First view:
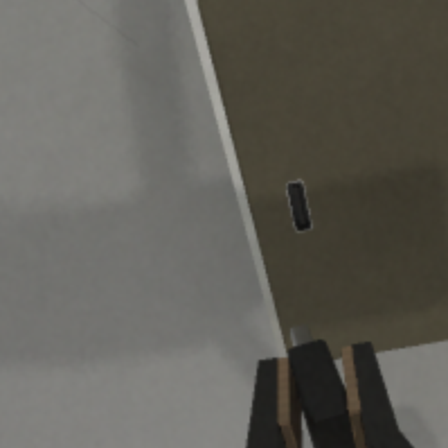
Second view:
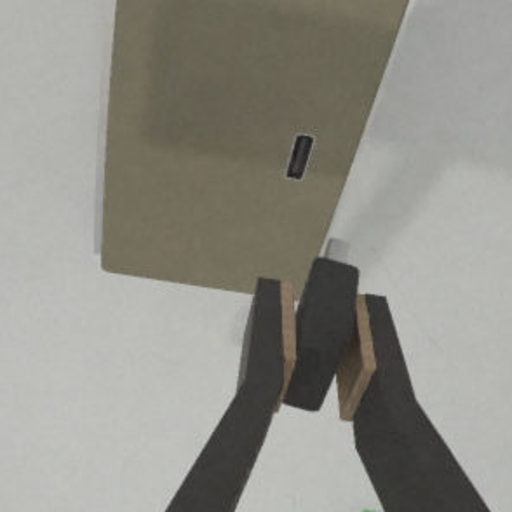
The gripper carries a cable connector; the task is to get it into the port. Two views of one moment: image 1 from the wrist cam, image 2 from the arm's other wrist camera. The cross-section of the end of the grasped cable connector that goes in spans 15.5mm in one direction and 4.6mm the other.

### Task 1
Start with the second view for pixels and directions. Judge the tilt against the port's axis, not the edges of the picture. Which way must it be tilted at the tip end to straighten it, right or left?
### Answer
left
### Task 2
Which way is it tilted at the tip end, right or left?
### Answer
right
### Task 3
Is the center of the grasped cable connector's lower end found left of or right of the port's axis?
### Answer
right
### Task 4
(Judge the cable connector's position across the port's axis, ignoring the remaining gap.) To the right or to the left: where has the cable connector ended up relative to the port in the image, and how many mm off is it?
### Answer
To the right, 7 mm
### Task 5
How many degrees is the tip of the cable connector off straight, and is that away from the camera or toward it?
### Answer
8°, away from the camera
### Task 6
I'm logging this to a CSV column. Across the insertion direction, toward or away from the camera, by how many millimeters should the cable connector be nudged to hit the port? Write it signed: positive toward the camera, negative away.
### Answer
-14
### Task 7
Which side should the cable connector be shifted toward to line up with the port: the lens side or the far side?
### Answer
the far side
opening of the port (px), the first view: (299, 206)
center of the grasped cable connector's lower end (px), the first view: (304, 350)
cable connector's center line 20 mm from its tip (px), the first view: (322, 403)
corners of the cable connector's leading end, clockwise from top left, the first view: (288, 328), (307, 322), (318, 370), (300, 375)
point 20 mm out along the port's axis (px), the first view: (300, 231)
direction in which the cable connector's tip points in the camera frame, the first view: [-0.17, -0.59, 0.79]
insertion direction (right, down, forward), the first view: [0.02, -0.55, 0.83]
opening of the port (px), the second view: (299, 157)
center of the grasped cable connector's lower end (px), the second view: (330, 267)
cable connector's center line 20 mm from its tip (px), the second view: (318, 331)
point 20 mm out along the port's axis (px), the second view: (300, 202)
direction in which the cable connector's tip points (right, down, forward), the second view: [0.18, -0.64, 0.75]
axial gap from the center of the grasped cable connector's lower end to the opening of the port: 5.8 cm
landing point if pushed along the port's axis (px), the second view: (321, 115)
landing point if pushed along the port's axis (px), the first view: (301, 253)
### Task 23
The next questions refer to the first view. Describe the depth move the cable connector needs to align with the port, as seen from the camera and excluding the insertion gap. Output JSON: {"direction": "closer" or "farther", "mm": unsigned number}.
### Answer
{"direction": "closer", "mm": 16}
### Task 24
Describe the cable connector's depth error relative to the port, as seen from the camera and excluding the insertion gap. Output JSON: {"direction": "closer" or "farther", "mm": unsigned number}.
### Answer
{"direction": "farther", "mm": 16}
